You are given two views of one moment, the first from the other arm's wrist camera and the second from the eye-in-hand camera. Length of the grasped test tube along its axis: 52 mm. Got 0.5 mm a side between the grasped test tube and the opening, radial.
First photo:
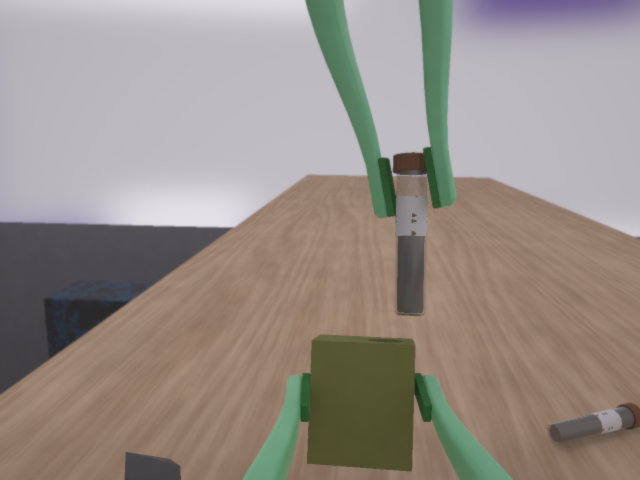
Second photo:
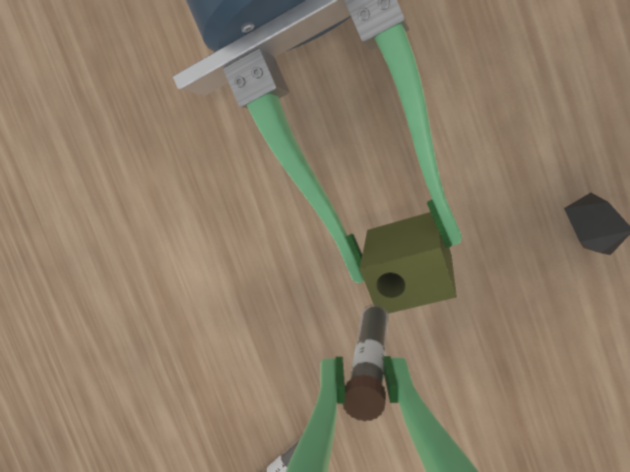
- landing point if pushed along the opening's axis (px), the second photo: (376, 303)
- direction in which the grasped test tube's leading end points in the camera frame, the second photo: [0.16, -0.38, 0.91]

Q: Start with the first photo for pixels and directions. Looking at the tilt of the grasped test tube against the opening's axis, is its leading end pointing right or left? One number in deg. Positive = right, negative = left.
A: 0.8
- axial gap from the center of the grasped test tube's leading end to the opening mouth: 8.3 mm
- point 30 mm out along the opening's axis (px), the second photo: (387, 329)
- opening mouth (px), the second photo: (390, 285)
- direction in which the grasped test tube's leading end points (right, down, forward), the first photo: [-0.02, 1.00, -0.03]
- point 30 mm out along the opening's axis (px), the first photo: (387, 245)
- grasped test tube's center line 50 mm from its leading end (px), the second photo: (363, 399)
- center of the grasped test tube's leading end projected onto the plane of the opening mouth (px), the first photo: (409, 340)
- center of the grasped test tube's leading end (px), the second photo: (375, 314)
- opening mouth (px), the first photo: (384, 340)
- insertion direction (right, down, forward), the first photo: [-0.04, 1.00, -0.07]

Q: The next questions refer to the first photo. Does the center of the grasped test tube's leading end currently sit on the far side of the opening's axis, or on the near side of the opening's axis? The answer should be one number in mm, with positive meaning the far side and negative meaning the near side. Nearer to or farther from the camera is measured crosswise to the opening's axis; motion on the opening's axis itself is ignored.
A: 6.1

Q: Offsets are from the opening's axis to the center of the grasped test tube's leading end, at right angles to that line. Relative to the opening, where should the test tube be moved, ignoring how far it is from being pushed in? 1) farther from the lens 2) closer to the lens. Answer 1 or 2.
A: 2

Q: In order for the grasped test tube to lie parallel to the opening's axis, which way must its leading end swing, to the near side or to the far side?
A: near side

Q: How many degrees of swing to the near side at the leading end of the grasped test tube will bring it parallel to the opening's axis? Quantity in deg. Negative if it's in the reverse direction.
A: 2.3
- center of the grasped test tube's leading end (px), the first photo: (409, 314)
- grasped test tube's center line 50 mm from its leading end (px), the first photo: (412, 161)
